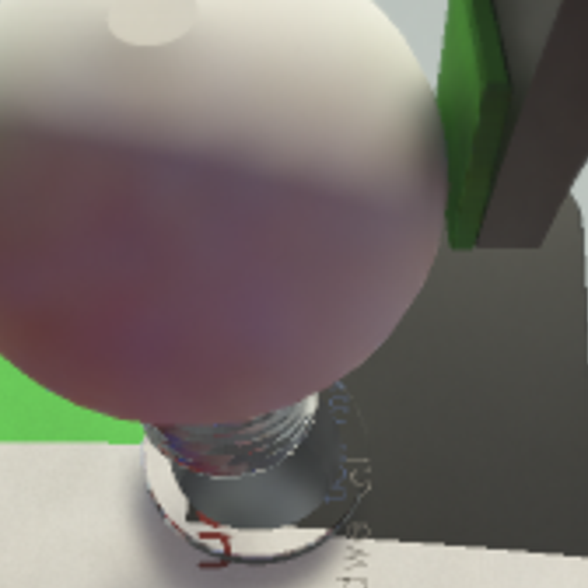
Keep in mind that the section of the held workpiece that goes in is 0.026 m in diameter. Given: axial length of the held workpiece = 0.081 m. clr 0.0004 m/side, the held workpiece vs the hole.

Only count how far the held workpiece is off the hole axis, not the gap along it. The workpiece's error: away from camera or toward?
Away from the camera.
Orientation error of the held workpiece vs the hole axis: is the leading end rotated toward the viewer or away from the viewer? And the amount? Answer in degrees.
Toward, 1°
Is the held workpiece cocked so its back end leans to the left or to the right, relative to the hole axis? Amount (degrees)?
Left, 3°
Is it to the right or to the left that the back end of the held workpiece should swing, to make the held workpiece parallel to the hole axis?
Right
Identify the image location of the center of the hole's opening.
(255, 448)
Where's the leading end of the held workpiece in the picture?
(228, 398)
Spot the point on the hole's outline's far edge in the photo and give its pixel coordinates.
(253, 370)
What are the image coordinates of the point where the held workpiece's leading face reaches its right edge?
(311, 395)
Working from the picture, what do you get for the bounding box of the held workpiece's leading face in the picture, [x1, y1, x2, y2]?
[146, 325, 311, 474]
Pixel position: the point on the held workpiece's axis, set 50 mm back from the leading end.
(192, 212)
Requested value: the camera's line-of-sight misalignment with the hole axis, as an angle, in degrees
19°
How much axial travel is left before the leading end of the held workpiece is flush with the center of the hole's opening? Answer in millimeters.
16.5 mm
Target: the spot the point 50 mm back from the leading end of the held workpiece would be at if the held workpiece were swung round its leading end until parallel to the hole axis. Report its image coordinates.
(219, 221)
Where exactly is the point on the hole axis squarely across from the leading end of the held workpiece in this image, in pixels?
(256, 411)
